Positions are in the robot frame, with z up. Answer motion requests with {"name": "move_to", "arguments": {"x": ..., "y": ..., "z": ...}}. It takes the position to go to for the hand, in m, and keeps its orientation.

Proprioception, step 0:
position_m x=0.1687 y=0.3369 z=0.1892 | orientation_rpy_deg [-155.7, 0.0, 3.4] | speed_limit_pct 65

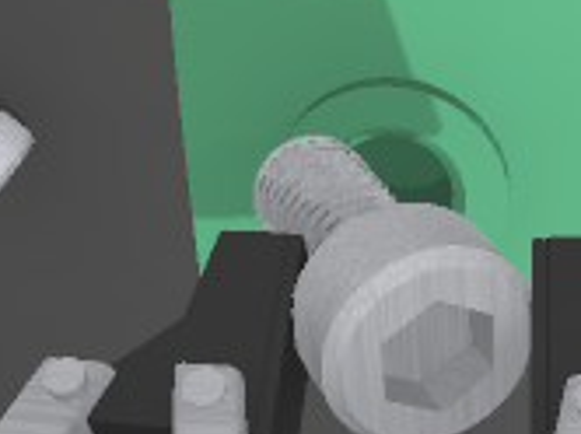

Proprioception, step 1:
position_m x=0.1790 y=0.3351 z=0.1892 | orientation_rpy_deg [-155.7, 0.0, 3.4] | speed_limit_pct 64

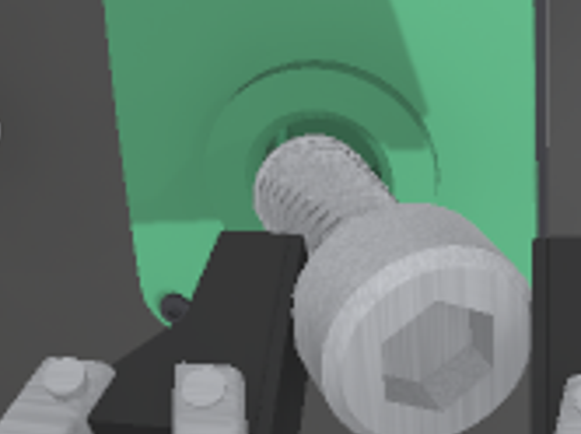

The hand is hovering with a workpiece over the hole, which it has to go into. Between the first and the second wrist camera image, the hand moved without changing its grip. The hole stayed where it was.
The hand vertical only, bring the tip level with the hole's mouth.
{"name": "move_to", "arguments": {"x": 0.1790, "y": 0.3351, "z": 0.1794}}

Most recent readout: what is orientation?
[-155.7, 0.0, 3.4]
